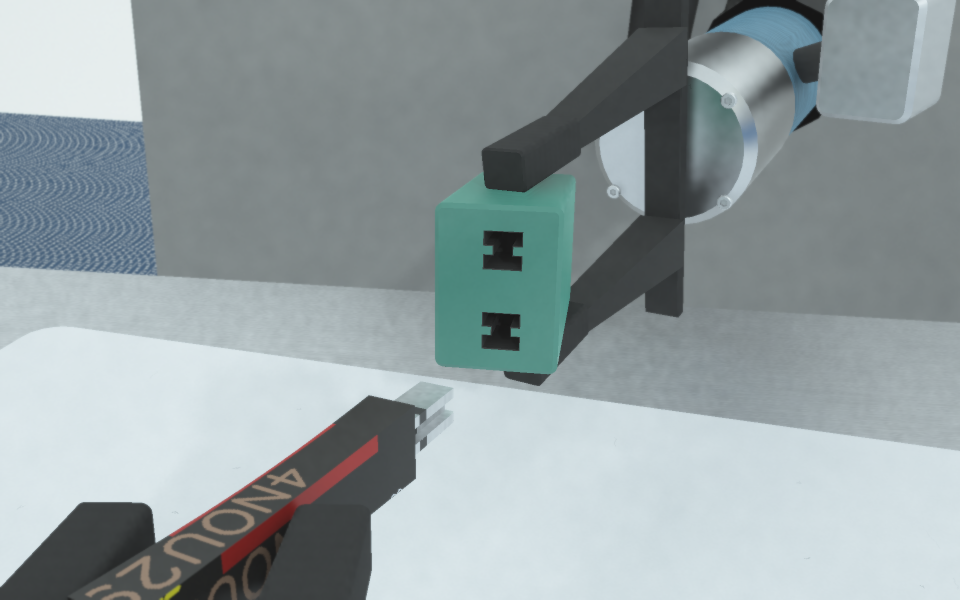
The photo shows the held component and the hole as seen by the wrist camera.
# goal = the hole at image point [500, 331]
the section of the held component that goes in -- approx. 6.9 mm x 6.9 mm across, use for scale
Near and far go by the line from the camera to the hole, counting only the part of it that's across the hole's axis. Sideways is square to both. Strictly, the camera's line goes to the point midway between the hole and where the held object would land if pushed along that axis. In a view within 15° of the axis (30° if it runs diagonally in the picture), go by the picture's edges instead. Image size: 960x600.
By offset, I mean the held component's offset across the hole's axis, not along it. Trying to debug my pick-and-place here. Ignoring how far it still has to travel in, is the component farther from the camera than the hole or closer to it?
Farther
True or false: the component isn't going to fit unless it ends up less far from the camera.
True
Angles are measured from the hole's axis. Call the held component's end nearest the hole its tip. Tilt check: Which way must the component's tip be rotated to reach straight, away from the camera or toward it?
The tip must be rotated 8° away from the camera.
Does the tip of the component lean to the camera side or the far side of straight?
It leans to the camera side, by 8°.
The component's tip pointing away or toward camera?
toward
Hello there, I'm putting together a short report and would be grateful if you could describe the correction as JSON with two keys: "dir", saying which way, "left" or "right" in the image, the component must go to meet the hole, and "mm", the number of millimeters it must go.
{"dir": "right", "mm": 5.1}
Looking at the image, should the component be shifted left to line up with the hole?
No
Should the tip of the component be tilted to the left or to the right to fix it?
The tip should be tilted to the left.
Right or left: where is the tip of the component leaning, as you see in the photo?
right
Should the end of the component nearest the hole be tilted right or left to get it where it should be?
left
